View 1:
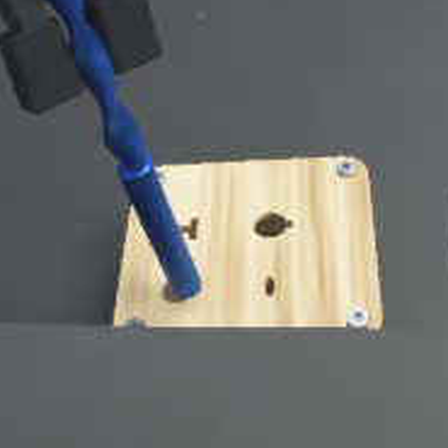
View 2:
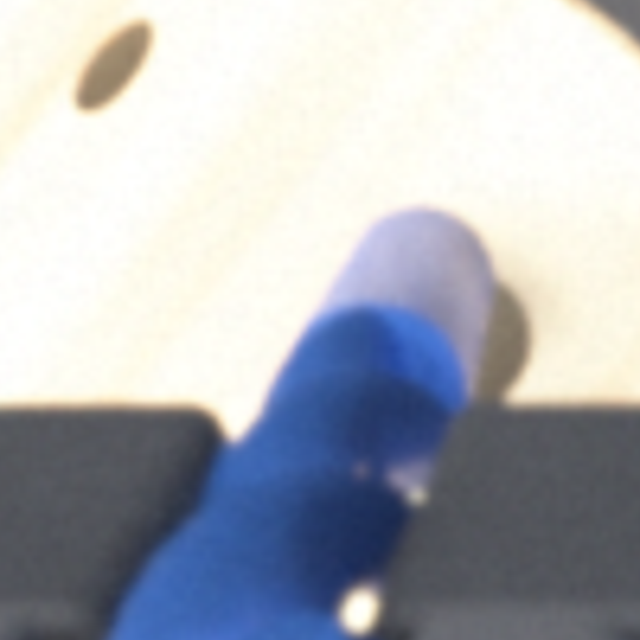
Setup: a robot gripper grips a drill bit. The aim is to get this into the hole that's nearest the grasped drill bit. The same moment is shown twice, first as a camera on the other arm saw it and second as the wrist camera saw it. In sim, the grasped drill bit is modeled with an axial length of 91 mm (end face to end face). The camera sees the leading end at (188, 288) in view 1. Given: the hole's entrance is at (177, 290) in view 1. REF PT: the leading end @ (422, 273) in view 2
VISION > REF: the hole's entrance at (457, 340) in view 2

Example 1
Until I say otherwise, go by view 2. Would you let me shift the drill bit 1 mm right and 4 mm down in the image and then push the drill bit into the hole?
No. Swing the drill bit's back end 5° left and 4° up in the image, pivoting on its leading end. Then make that move, and guide it straight in.
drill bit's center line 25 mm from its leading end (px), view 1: (156, 216)
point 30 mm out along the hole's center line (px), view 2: (361, 388)
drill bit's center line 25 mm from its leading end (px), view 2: (394, 342)
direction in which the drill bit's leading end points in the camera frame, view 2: [-0.15, -0.19, 0.97]
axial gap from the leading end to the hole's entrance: 3 mm
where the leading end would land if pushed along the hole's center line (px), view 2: (430, 270)
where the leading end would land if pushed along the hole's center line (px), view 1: (190, 296)
